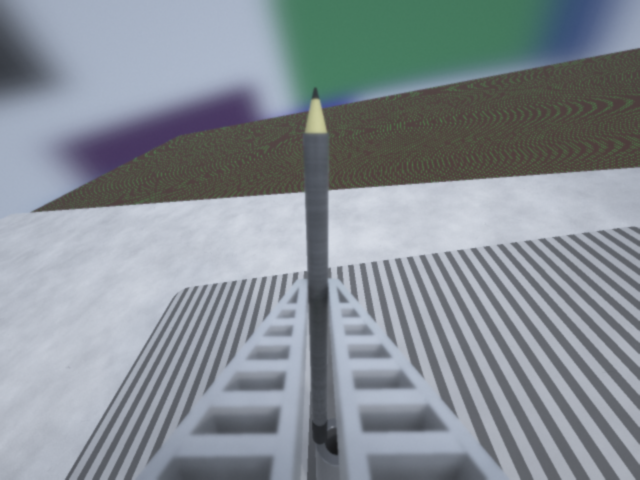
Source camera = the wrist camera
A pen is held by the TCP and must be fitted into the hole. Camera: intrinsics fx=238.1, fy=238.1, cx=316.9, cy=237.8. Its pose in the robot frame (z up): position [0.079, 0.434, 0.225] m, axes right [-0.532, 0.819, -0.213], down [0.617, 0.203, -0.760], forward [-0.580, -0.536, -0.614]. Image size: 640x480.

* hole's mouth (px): (336, 439)
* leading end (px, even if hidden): (319, 436)
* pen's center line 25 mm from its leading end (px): (319, 403)
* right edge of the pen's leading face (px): (325, 437)
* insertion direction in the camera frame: [0.01, 0.93, 0.37]
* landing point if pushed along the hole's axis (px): (319, 441)
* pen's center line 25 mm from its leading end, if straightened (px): (319, 403)
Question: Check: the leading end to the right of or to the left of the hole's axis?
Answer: left
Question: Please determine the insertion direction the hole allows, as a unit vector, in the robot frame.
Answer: [0.35, 0.00, -0.94]
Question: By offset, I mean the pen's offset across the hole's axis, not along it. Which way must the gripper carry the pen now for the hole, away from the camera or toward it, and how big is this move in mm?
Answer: Away from the camera, 0.8 mm.
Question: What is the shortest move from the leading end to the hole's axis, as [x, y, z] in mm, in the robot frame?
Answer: [-4.7, 6.5, -1.8]
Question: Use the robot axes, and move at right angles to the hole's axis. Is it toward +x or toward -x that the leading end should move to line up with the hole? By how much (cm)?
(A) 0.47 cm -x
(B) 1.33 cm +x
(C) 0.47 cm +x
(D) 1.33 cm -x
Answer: A
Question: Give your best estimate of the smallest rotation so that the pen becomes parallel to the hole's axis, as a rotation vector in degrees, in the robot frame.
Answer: [0, 0, 0]
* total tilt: 0 degrees
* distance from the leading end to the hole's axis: 0.82 cm
